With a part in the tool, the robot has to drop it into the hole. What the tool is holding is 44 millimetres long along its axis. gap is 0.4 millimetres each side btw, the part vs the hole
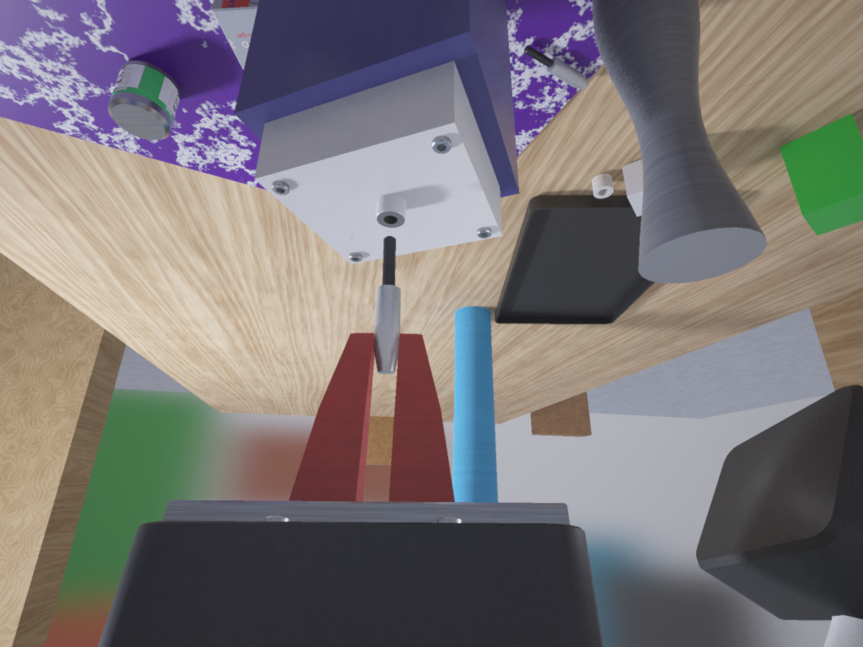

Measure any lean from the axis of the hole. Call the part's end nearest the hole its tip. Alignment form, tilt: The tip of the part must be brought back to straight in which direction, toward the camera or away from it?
The tip must be brought back 2.1° away from the camera.
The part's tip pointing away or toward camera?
toward
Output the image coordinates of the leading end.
[389, 238]
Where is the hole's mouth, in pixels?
[390, 219]
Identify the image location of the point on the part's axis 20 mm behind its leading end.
[388, 295]
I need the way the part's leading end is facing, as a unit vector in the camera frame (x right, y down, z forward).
[-0.01, -0.95, 0.31]
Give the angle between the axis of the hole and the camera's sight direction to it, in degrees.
55.9
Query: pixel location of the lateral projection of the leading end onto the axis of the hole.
[389, 237]
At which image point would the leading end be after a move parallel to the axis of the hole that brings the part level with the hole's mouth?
[390, 220]
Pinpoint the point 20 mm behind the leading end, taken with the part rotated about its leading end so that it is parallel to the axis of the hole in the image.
[386, 294]
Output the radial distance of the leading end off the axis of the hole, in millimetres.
0.3
